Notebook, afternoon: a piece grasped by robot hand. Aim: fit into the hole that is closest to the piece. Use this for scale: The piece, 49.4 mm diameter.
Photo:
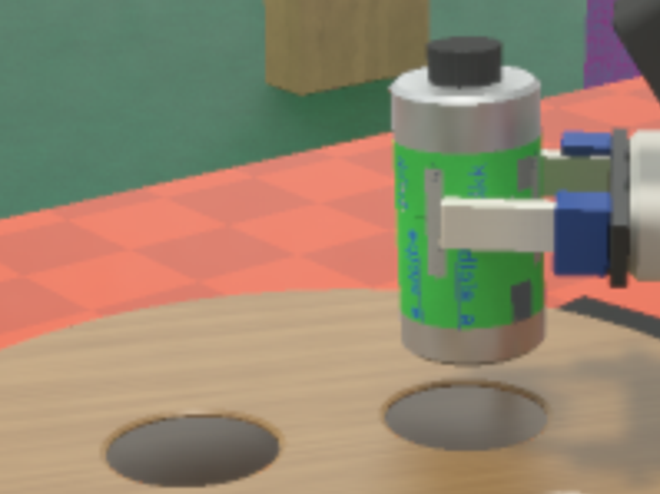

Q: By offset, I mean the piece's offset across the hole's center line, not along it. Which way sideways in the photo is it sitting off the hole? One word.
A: right

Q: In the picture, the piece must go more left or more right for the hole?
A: More left

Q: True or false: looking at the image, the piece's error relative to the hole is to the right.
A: True

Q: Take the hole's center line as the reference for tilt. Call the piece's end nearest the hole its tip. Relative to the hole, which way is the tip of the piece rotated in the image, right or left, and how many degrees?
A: Right, 2.7 degrees

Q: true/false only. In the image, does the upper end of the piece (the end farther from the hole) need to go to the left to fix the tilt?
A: false

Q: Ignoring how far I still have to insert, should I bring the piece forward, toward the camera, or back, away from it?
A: I should bring it forward.

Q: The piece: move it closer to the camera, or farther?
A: Closer

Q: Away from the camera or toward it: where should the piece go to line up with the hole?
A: Toward it
